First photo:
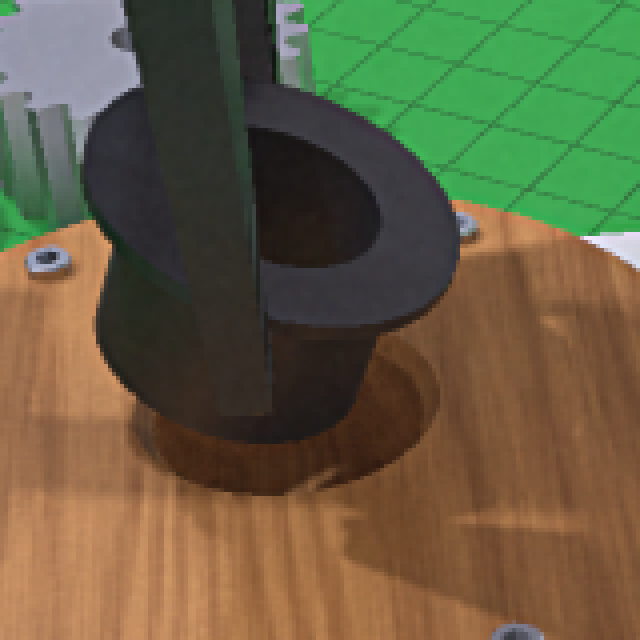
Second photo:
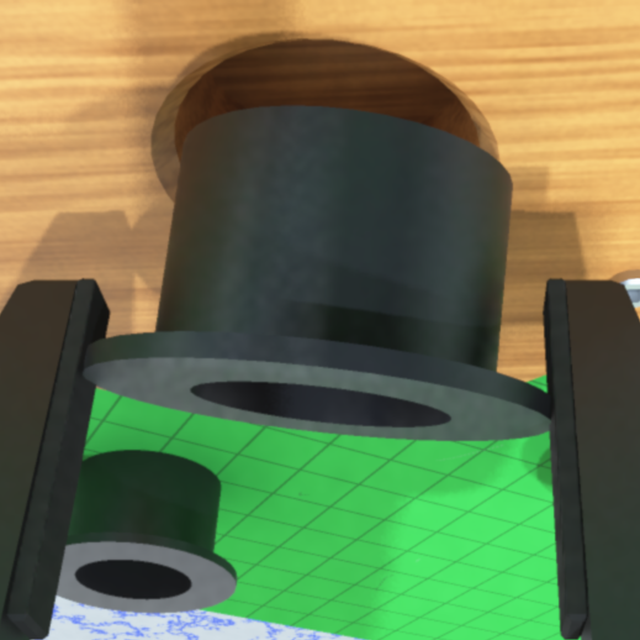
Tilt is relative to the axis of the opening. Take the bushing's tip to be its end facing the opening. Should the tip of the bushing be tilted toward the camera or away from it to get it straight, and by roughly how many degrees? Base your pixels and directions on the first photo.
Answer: Toward the camera, 8°
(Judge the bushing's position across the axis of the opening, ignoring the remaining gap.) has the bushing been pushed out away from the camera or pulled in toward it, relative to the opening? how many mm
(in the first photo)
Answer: pushed out away from the camera, 3.6 mm
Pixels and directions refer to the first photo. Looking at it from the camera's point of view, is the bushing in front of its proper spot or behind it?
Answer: behind
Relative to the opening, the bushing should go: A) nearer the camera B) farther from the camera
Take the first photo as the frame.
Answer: A
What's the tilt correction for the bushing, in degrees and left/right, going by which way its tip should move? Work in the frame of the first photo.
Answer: 19° right
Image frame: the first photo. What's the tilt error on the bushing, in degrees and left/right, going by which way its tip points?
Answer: 19° left
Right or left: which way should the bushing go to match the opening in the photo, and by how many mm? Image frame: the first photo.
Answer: Right, 5.6 mm
